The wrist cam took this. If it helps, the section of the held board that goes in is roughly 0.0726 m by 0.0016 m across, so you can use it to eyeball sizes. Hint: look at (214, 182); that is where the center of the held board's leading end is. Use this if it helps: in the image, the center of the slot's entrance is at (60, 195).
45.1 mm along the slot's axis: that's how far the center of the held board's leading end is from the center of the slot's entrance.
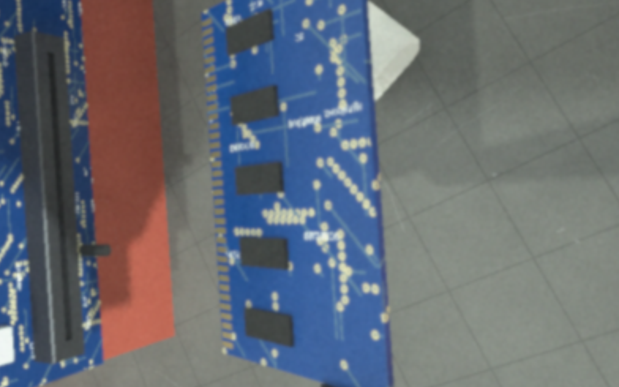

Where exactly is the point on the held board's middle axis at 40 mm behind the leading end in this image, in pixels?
(354, 168)
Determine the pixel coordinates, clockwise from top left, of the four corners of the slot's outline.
(47, 54), (54, 55), (72, 336), (65, 338)
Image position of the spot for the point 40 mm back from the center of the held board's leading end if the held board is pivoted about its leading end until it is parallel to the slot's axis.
(412, 165)
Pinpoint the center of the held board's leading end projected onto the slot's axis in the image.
(214, 183)
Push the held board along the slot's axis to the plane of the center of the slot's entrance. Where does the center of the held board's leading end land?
(60, 194)
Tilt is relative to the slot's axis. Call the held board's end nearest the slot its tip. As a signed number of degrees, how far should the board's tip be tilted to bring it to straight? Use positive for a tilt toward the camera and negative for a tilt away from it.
+26.2°
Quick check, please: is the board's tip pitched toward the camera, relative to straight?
No
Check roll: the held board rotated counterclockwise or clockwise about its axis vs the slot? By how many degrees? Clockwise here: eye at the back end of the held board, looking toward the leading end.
0.0°
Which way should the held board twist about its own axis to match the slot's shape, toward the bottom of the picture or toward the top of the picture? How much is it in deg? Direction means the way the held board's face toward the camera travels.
0.0°
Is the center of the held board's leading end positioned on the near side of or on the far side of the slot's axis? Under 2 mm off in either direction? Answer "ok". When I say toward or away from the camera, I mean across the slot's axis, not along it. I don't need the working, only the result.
ok
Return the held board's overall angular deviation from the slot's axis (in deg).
26.2°
